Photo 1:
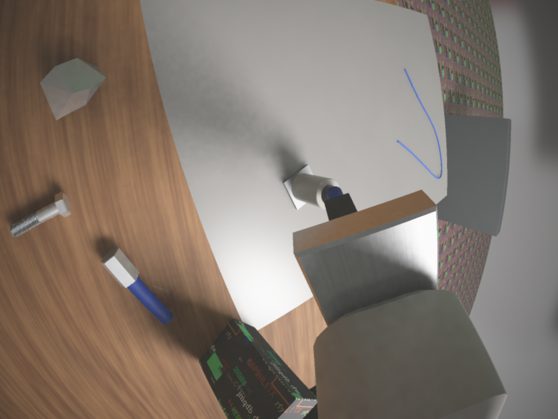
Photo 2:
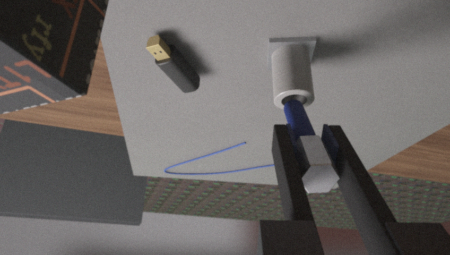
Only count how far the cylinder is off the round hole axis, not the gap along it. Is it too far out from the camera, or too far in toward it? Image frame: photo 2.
Too far out from the camera, 2.5 mm.
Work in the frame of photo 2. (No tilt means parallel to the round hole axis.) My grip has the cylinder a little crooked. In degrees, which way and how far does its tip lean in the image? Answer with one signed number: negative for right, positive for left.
7°
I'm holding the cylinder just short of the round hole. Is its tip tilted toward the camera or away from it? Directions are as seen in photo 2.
Away from the camera.
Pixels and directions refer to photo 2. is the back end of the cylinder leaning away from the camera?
no
